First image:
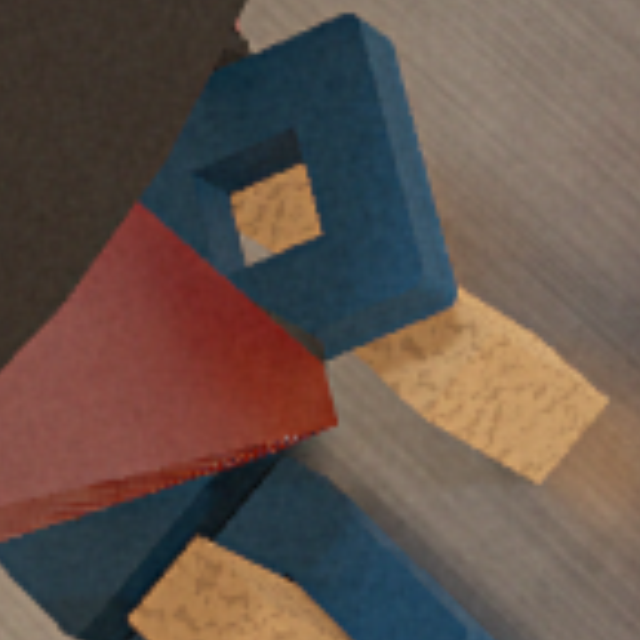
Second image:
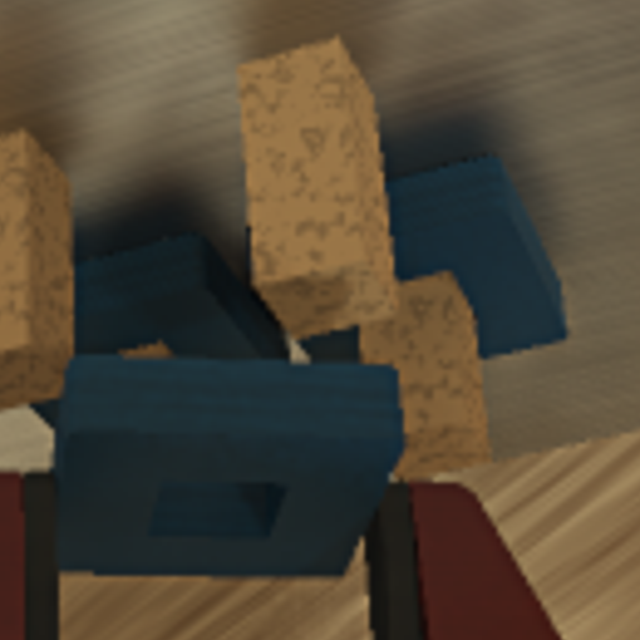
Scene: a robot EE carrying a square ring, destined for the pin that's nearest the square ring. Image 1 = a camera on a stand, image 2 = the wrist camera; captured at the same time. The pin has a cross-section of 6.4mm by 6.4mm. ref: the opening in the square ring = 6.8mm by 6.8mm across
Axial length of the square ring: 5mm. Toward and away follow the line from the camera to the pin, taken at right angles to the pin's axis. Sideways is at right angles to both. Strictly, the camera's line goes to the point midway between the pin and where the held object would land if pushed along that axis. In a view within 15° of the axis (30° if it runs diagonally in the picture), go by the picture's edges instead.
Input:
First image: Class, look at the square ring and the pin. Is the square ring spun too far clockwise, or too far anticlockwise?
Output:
clockwise
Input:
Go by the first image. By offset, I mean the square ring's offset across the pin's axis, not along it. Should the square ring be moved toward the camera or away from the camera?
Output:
toward the camera
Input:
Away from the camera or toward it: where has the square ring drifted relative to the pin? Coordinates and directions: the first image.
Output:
Away from it
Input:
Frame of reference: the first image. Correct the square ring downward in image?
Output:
Yes
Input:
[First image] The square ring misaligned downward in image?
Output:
No
